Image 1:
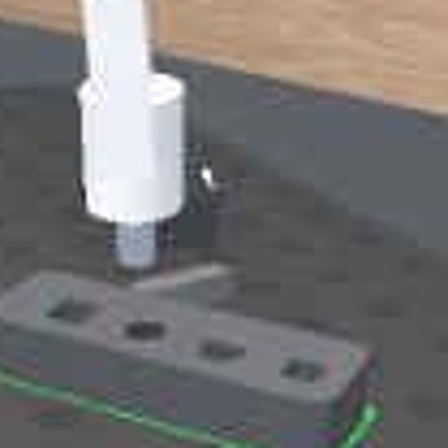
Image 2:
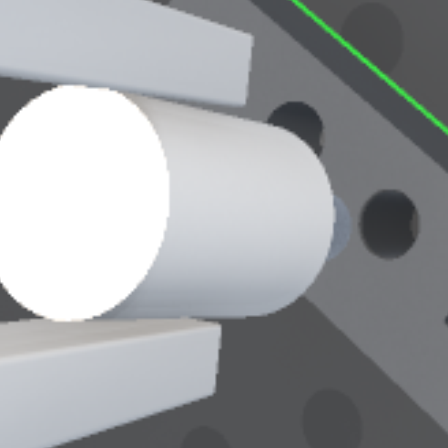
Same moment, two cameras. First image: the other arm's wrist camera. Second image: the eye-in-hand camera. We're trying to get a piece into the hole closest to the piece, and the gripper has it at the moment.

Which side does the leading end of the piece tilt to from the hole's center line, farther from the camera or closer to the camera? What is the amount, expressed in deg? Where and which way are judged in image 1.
Farther, 3 degrees
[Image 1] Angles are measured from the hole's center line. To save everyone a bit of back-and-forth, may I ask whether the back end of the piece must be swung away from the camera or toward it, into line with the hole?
Away
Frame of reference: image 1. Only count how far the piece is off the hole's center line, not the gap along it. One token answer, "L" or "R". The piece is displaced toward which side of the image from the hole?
L
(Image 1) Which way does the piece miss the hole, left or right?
left
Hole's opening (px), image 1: (145, 330)
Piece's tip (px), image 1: (136, 258)
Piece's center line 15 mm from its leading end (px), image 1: (134, 195)
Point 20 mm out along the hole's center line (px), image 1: (143, 248)
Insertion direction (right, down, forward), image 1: [0.00, 0.91, 0.42]
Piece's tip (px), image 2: (323, 226)
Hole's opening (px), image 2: (388, 224)
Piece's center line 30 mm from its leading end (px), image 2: (144, 208)
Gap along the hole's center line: 17 mm
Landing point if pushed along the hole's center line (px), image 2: (398, 227)
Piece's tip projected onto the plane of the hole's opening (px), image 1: (138, 329)
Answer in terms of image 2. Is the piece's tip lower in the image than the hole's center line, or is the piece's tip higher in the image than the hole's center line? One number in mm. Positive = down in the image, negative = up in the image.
0
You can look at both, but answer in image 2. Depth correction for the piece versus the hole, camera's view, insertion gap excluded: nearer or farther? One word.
farther
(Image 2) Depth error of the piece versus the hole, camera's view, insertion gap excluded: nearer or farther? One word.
nearer
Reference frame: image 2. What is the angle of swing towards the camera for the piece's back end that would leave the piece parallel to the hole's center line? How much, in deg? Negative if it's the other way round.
0
